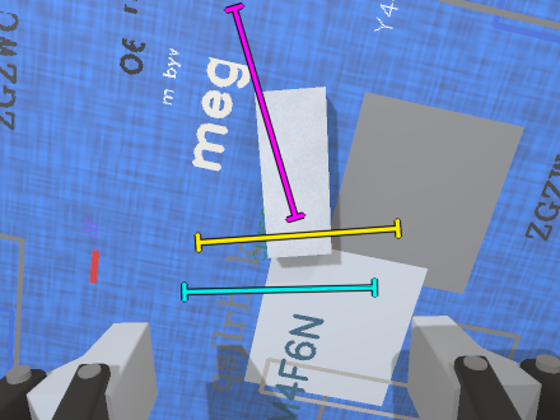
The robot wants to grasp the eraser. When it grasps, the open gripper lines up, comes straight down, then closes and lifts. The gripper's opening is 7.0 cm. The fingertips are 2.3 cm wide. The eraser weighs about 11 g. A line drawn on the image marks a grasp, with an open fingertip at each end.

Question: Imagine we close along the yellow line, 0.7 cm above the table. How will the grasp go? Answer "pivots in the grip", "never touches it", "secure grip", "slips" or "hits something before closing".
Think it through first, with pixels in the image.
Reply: Open fingertips: [198, 242] and [397, 228]
Way in: clear.
The fingers overlap it by 0.5 cm from their tips.
Width at the pads: 2.1 cm
Once gripped, the pads press on it head-on.
Weight: about 11 g
Center of mass: [294, 174], 2.0 cm horizontally from the middle of where it's gripped
The pads can hold that.
Answer: secure grip
